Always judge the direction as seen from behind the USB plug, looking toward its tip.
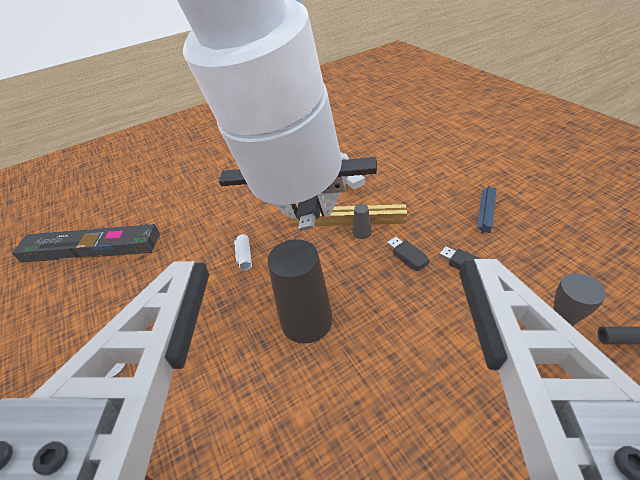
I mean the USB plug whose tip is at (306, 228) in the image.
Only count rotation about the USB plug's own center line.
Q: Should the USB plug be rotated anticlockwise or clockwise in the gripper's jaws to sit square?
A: anticlockwise

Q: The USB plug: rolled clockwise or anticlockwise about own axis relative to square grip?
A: clockwise
